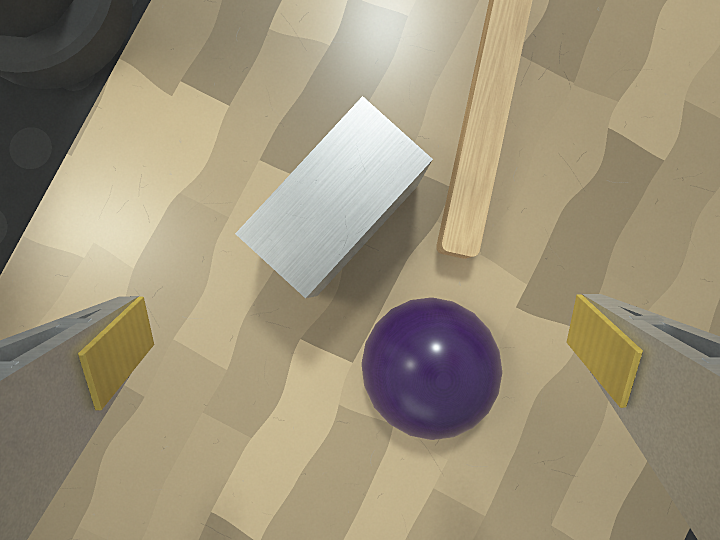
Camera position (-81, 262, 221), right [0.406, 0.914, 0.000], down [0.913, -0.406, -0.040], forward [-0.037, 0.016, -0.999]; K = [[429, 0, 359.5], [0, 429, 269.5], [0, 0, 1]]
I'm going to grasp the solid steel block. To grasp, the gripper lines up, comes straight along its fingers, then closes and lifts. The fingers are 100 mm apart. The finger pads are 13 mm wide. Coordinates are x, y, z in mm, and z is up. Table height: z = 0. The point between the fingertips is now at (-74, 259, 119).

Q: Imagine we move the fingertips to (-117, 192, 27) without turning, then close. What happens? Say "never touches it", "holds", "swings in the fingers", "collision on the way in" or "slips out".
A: collision on the way in

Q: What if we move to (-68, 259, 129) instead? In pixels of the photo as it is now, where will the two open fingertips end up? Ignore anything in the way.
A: (138, 352) and (606, 350)

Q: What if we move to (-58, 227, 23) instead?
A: (201, 364) and (420, 363)

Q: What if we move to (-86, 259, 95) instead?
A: (173, 277) and (513, 275)

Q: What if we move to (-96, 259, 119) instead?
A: (114, 237) and (532, 235)

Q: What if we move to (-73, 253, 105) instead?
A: (155, 330) and (527, 328)

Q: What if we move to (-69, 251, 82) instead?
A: (188, 338) and (499, 336)

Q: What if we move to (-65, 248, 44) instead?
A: (222, 337) and (467, 336)
